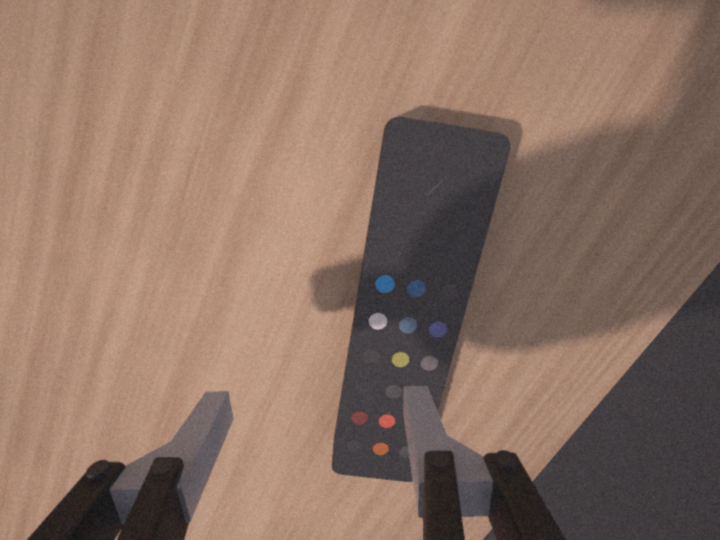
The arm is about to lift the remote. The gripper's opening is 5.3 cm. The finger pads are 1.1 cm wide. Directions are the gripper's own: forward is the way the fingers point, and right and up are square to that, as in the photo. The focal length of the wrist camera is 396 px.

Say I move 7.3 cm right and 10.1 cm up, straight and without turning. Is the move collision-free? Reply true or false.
true

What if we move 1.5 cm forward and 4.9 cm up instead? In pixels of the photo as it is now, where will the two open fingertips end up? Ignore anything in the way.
(221, 240) and (399, 235)

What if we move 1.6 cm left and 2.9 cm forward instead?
(212, 354) and (353, 350)

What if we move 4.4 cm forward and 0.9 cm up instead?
(261, 313) and (392, 309)

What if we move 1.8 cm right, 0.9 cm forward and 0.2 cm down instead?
(294, 392) and (455, 388)

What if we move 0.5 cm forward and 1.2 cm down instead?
(241, 424) and (401, 420)

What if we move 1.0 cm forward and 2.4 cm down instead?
(249, 440) and (400, 436)

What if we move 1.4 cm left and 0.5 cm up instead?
(181, 393) and (355, 389)
